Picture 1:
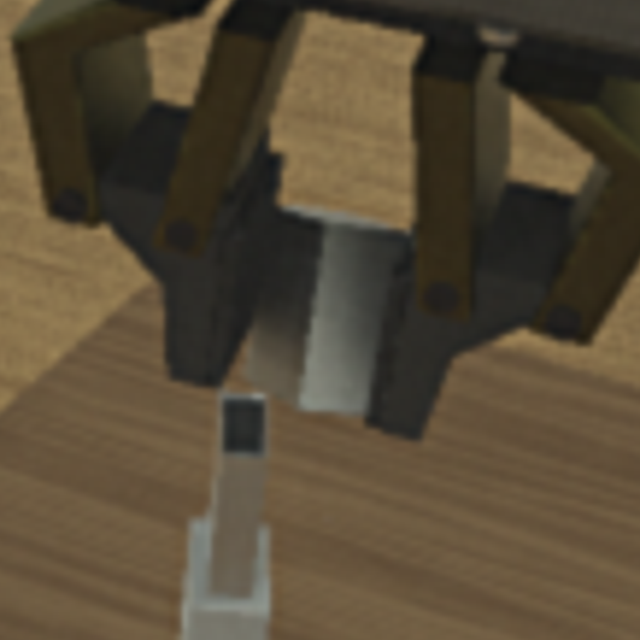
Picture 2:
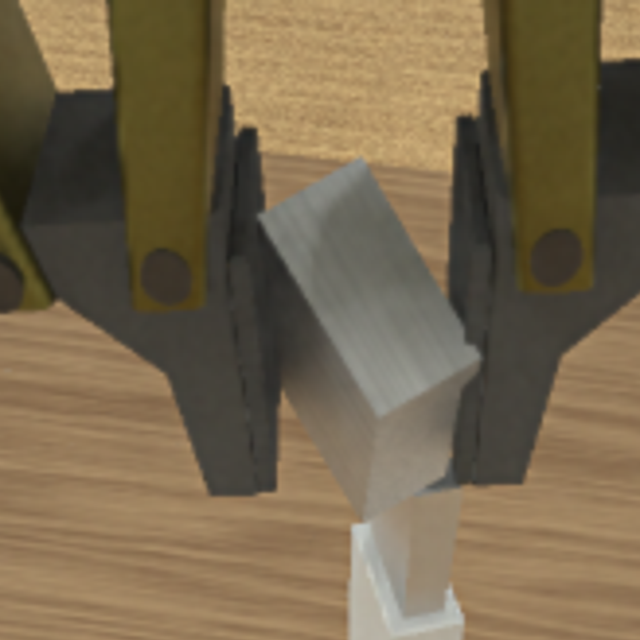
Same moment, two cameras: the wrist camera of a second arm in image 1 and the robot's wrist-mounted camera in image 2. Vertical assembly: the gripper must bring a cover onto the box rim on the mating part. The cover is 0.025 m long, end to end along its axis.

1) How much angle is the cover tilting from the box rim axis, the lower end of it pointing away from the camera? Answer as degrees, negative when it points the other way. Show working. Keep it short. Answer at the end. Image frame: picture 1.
If it were straight, the cover would be seen about 60° from end-on
It's seen about 82° from end-on
Its tail end leans 82 - 60 = 22° away from the camera, so its lower end points towards the camera
Final answer: -22

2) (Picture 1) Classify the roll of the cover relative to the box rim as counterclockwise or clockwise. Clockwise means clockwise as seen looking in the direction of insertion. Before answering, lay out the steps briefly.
Across its lower end, its midline runs from (269, 394) to (348, 402)
Matched to the box rim, that would run from (267, 392) to (351, 404)
So it's rolled about 16° counterclockwise
Final answer: counterclockwise

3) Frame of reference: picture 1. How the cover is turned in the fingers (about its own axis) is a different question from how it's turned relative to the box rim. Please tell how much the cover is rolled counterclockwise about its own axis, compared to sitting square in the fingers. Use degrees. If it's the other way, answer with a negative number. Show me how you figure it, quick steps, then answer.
Across its lower end, its midline runs from (269, 394) to (348, 402)
Square in the fingers, that would run from (267, 391) to (351, 405)
So it's rolled about 30° counterclockwise
Final answer: 30

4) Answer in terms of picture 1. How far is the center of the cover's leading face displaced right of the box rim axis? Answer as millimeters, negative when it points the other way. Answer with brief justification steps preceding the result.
Lower end at (309, 398), box rim at (244, 424)
Gap along the axis ≈ 4.9 mm
Pushed straight on, it lands at (305, 429)
Its miss has a component of 61.5 px right
Scale that way ≈ 7.25 px/mm
Offset = 61.5 / 7.25 = 8.5 mm
Final answer: 8.5

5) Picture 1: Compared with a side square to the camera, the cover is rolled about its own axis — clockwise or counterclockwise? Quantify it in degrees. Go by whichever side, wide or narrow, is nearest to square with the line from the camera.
22° counterclockwise

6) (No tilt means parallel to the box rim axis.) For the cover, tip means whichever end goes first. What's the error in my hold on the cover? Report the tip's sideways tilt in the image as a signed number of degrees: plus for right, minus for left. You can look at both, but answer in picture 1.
-2°

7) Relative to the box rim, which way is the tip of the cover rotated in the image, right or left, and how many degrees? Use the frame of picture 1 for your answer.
Left, 2 degrees
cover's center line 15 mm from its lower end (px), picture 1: (325, 290)
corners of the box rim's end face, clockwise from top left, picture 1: (221, 391), (266, 395), (268, 459), (220, 455)
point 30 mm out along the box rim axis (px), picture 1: (264, 229)
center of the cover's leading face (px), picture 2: (355, 422)
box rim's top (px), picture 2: (419, 442)
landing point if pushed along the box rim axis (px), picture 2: (355, 455)
